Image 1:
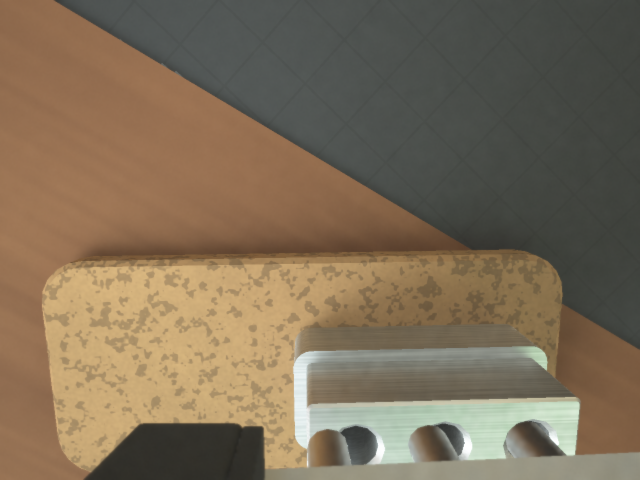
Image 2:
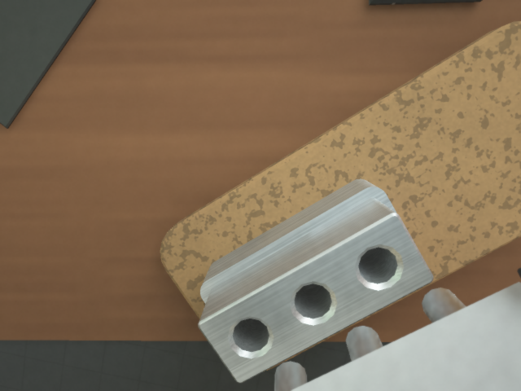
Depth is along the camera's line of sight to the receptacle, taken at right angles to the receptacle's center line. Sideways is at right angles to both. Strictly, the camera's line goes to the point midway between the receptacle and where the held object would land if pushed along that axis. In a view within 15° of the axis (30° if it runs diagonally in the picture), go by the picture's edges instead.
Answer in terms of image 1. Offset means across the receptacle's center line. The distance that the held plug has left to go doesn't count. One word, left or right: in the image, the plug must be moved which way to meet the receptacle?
right
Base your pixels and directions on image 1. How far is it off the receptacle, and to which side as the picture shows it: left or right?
1.7 mm to the left
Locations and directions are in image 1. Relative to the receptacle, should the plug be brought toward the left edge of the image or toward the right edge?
It should be brought toward the right edge.
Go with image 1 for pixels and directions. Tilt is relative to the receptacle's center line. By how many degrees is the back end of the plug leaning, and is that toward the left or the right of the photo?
2°, toward the right.
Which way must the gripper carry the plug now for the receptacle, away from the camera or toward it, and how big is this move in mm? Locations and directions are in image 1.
Away from the camera, 6.6 mm.
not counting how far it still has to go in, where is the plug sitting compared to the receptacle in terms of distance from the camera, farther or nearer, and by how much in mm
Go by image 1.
nearer, 6.6 mm
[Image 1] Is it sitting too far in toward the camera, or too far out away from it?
Too far in toward the camera
